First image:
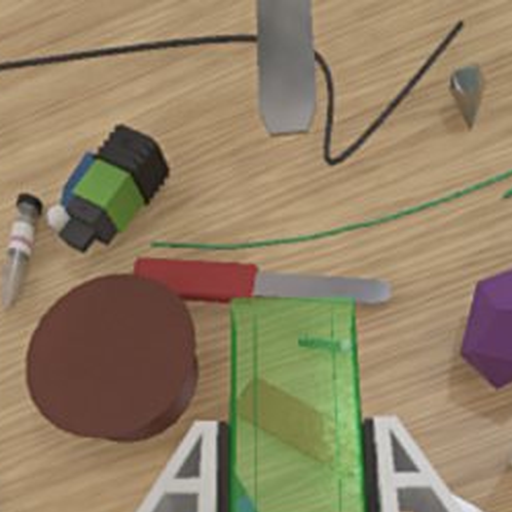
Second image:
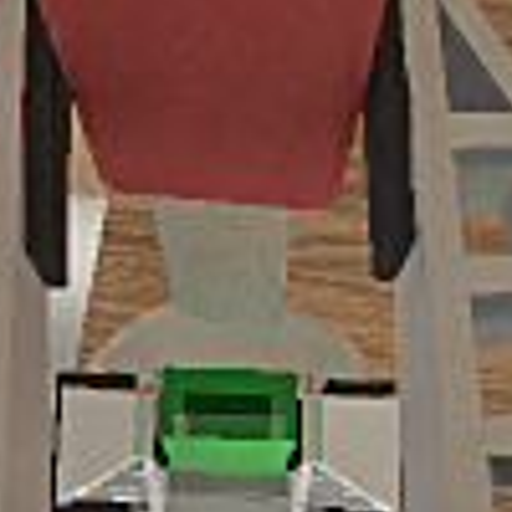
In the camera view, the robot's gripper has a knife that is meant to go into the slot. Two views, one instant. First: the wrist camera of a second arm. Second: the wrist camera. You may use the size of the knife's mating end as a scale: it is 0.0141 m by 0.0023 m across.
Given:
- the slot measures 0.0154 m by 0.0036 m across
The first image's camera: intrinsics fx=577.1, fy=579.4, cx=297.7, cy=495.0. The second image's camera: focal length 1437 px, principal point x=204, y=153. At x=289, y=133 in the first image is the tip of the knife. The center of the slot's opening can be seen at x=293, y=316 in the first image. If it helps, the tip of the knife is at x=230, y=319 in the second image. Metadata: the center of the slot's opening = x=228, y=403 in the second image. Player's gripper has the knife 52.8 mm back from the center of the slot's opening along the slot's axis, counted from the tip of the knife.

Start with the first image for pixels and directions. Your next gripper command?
Roll the knife 4.2° counterclockwise, as seen from its rear end. Move the knife 4.4 mm to the near side. Then slide it straight in.

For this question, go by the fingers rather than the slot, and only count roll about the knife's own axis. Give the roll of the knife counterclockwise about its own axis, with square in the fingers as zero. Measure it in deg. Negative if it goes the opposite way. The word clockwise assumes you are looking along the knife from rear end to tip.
-7.4

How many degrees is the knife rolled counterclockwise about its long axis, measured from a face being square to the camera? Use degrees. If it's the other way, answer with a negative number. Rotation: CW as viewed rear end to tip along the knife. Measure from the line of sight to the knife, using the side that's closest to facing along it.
-3.3
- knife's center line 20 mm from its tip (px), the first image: x=286, y=71
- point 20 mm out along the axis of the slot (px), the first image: x=291, y=234
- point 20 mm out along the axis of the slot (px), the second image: x=228, y=386
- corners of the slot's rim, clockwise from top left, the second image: x=184, y=392, x=273, y=394, x=272, y=415, x=183, y=413
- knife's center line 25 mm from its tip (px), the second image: x=227, y=279
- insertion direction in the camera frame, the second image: [0.02, 0.31, 0.95]
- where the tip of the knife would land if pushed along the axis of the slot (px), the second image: x=230, y=378
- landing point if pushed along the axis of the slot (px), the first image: x=294, y=328

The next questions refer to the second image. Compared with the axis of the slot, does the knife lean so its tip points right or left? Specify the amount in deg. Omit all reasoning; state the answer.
0.7° right
